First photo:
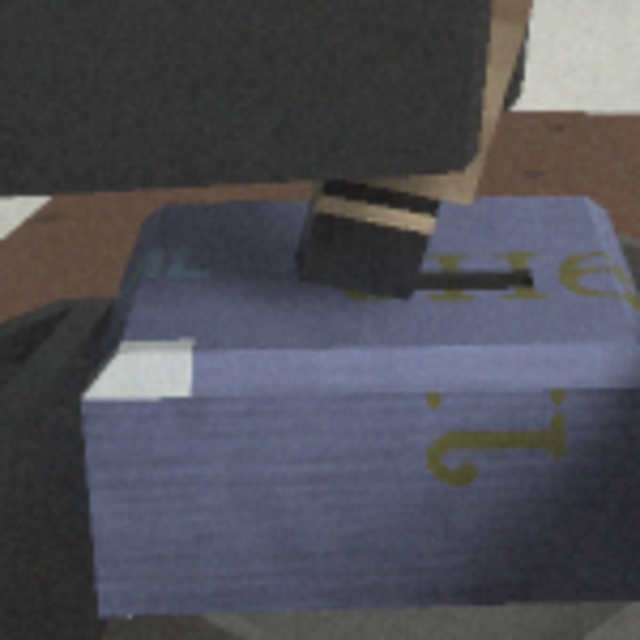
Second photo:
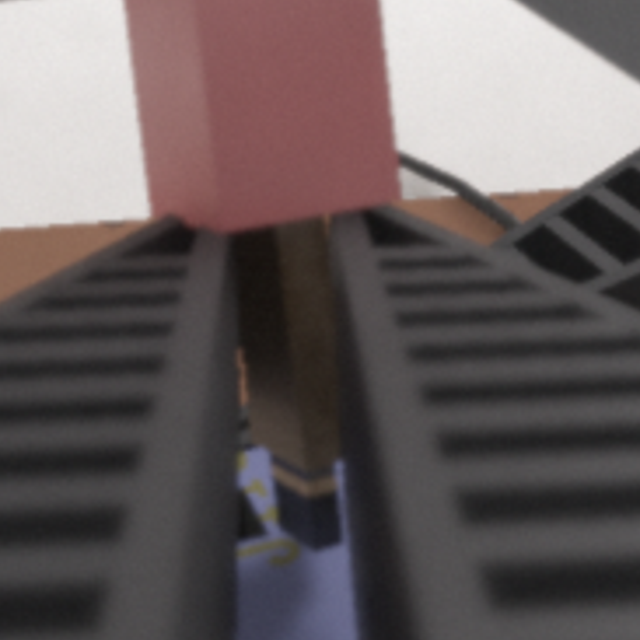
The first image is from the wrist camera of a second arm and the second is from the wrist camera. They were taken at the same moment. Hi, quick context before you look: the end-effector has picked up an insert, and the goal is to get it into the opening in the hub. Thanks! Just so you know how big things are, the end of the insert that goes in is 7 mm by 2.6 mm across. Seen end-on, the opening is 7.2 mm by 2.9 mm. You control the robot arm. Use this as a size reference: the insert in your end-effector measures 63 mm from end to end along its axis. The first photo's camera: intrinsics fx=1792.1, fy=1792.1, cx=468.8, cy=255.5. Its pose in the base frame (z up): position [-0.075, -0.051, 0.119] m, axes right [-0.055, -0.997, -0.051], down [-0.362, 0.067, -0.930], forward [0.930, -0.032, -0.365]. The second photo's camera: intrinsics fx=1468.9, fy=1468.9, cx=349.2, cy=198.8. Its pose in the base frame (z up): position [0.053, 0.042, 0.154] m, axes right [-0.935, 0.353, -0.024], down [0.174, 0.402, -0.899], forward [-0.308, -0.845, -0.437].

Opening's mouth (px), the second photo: (238, 514)
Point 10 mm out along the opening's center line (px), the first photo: (472, 126)
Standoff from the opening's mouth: 1.6 mm

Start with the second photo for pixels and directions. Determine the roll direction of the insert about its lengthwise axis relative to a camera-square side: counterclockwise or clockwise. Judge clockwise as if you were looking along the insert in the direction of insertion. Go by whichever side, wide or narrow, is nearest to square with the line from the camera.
Counterclockwise
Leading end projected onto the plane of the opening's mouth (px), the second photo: (312, 553)
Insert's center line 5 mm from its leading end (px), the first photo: (373, 206)

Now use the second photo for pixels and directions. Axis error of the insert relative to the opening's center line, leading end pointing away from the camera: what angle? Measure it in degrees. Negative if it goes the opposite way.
-16

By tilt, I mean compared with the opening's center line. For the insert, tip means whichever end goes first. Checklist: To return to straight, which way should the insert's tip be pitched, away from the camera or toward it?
The tip should be pitched 16° away from the camera.
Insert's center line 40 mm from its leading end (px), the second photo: (251, 31)
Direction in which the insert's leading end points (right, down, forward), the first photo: [-0.28, 0.89, 0.36]

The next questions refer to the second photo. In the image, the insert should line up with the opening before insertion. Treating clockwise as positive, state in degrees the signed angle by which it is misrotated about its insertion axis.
-8°

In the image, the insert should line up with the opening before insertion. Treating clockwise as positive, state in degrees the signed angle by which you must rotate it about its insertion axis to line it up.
+8°
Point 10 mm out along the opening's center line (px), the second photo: (228, 411)
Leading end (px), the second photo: (310, 537)
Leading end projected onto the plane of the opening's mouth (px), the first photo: (352, 306)
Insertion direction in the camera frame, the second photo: [0.05, 0.92, 0.39]
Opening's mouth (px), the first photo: (471, 280)

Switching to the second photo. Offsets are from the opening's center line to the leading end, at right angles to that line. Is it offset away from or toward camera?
Toward

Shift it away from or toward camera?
Away

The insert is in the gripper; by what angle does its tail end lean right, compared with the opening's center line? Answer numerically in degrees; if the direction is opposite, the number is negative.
-2
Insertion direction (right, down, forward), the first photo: [0.00, 0.93, 0.36]

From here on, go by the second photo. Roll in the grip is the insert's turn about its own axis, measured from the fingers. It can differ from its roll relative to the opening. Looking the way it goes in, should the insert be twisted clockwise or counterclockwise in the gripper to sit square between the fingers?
It should be twisted clockwise in the gripper.

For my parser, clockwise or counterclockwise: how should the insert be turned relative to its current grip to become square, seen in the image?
clockwise

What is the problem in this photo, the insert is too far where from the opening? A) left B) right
B

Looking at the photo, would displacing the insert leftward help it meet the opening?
Yes
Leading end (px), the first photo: (351, 281)
